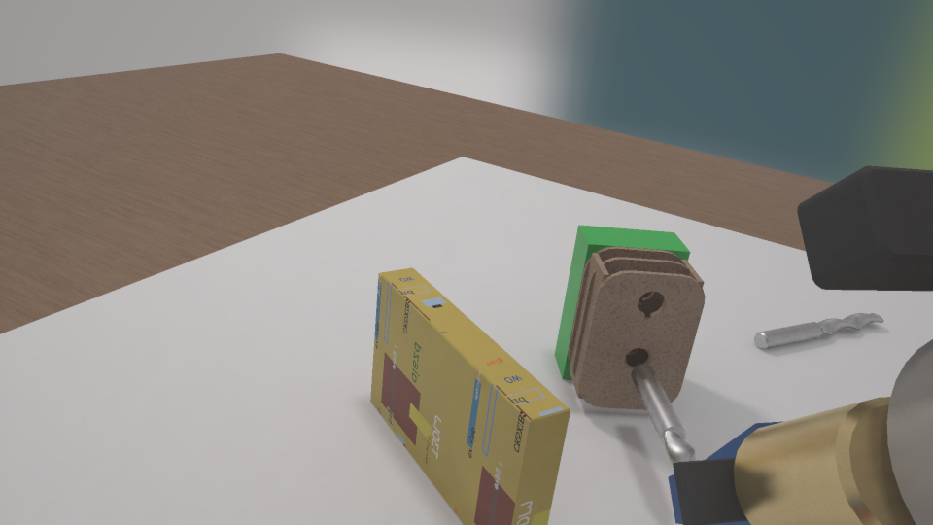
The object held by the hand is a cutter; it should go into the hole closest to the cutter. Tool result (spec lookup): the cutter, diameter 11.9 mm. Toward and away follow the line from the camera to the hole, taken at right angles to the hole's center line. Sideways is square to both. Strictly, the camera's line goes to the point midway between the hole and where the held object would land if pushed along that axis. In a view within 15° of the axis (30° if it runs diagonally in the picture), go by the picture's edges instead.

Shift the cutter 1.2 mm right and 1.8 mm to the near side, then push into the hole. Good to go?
Yes. It's already straight, so go ahead.
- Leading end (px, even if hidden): x=641, y=372
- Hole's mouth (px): x=637, y=359
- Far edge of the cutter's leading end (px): x=644, y=378
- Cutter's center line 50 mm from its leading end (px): x=671, y=433
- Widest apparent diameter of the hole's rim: 24 px
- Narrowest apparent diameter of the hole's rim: 19 px
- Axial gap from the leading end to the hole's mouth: 8.9 mm
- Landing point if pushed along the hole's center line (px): x=637, y=362
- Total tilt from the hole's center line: 0 deg
